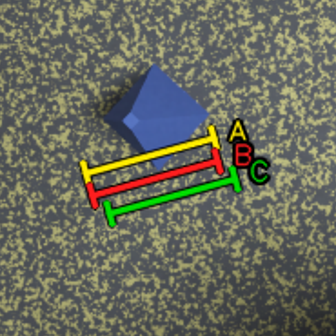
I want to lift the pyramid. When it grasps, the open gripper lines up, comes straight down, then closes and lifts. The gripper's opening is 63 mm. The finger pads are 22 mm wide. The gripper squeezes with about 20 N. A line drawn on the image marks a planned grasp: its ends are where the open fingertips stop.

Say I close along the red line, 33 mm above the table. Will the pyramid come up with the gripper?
No.
